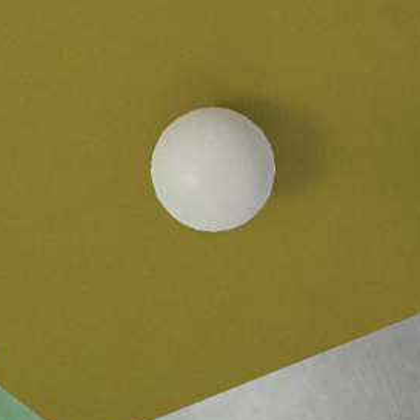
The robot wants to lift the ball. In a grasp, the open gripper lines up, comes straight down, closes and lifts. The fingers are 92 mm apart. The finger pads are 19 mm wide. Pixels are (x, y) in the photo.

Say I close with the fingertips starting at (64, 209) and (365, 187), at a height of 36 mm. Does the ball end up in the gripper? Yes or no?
No
